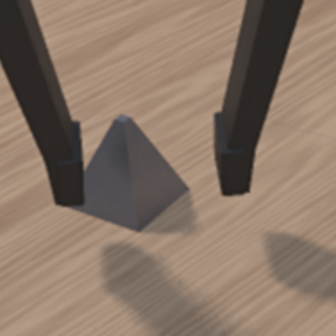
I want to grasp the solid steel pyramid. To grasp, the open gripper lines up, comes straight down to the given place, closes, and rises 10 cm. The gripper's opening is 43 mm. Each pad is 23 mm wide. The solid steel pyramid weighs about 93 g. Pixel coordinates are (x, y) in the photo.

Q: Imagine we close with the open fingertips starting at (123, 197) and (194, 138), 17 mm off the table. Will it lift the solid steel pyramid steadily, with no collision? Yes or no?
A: Yes
